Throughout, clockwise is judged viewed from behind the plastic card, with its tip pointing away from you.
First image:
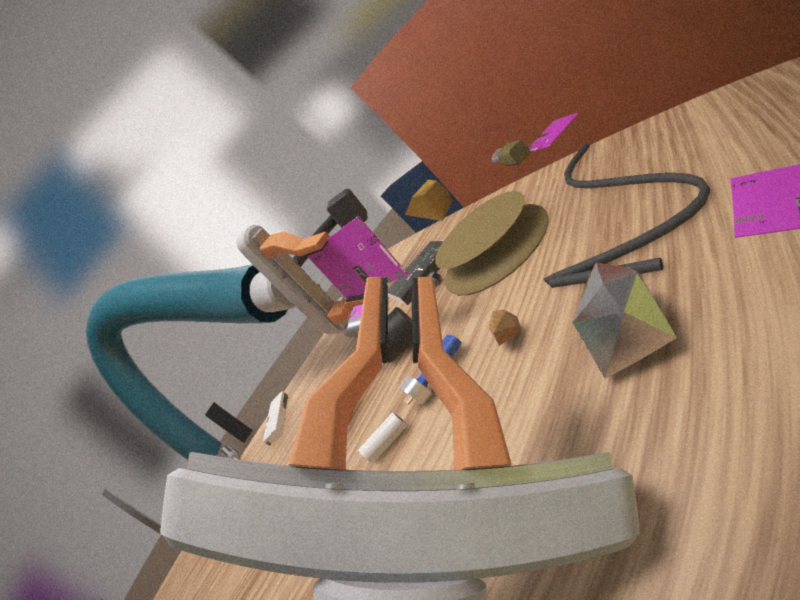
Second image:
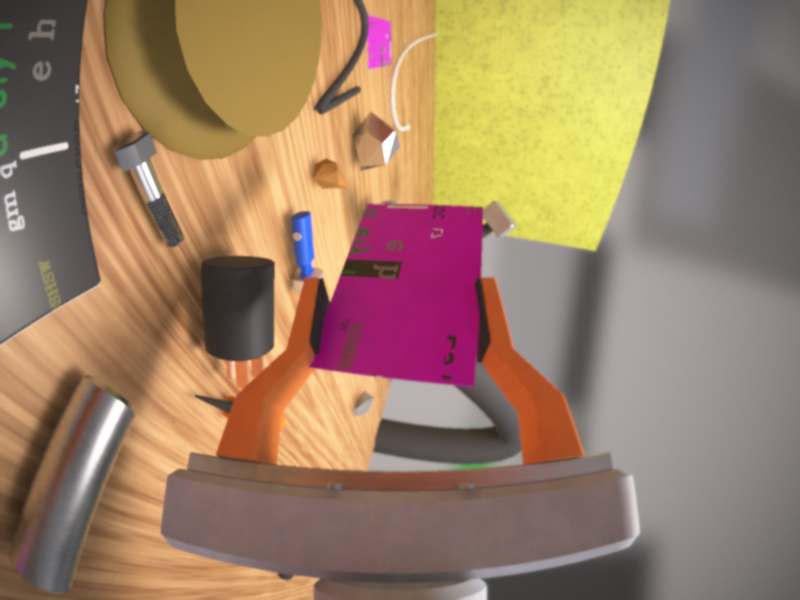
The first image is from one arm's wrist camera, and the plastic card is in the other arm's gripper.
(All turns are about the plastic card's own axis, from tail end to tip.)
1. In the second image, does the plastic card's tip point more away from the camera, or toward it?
Away

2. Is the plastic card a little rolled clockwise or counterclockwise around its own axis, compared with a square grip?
Counterclockwise

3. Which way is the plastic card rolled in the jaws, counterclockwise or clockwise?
Counterclockwise
